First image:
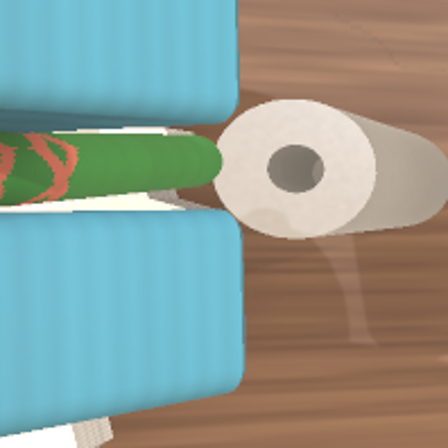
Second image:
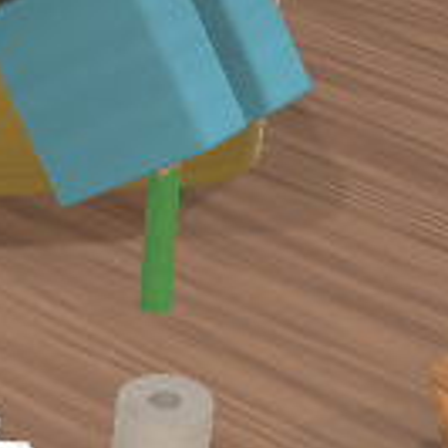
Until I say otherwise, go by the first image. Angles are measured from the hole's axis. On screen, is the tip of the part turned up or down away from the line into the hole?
up
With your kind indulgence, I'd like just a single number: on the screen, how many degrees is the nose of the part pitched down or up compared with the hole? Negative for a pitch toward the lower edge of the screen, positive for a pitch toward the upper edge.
+3.3°
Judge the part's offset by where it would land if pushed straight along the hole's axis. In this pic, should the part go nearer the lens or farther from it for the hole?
Nearer
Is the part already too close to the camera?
No
